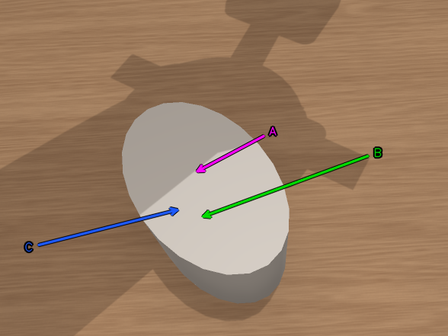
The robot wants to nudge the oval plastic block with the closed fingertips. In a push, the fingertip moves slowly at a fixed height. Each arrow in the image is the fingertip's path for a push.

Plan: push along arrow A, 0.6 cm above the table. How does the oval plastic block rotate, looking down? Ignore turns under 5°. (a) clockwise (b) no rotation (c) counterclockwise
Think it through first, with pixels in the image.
The push goes from (263, 136) to (197, 171).
In the image, it goes mostly left.
The center of mass is at (210, 205). Projected to the push's height, it's at (215, 220).
The push's line passes above the center of mass.
Pushing left, above the center of mass, turns it counterclockwise.
Answer: c
